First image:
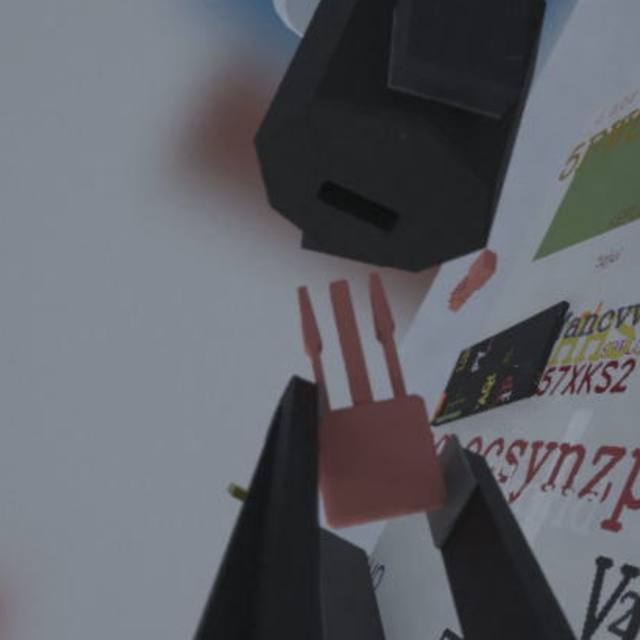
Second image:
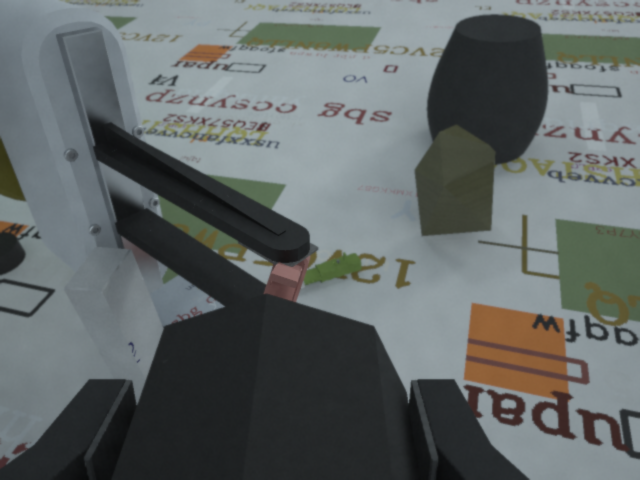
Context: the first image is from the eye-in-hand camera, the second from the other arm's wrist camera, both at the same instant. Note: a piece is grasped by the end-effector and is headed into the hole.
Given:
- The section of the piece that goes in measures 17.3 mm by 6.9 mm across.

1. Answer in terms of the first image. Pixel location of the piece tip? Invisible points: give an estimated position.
(337, 286)
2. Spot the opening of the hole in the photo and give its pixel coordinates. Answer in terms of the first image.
(359, 206)
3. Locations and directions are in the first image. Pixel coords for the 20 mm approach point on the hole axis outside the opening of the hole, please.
(330, 283)
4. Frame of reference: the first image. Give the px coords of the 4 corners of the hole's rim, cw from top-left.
(325, 178), (404, 215), (391, 233), (314, 198)
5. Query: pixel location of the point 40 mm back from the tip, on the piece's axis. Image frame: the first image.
(382, 492)
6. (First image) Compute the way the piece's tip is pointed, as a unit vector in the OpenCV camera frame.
[-0.19, -0.93, 0.32]
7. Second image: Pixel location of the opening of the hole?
(295, 384)
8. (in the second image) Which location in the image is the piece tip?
(274, 307)
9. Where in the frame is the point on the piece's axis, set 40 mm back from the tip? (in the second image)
(287, 279)
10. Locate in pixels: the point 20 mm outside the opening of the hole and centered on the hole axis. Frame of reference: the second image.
(298, 315)
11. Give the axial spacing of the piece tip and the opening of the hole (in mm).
23.5 mm
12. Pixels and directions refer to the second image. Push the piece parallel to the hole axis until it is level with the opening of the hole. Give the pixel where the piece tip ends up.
(266, 387)
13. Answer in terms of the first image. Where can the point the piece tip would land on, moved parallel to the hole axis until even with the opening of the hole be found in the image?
(372, 193)
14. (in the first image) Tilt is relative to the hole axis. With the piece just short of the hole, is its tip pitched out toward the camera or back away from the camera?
Out toward the camera
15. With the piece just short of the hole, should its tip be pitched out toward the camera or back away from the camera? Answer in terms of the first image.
Back away from the camera
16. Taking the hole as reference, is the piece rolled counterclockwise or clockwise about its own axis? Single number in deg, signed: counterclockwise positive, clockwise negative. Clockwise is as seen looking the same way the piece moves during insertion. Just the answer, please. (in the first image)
18
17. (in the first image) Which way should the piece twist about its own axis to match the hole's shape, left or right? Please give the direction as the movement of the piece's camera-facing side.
right
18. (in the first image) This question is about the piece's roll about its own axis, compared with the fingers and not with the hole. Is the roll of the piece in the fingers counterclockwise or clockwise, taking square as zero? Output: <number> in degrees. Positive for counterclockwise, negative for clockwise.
18
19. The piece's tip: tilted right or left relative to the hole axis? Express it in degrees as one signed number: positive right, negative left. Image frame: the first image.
-30
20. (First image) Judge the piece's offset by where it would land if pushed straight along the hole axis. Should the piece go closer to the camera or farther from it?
Farther
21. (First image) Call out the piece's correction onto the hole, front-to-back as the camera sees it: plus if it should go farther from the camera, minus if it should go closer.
+5.9 mm
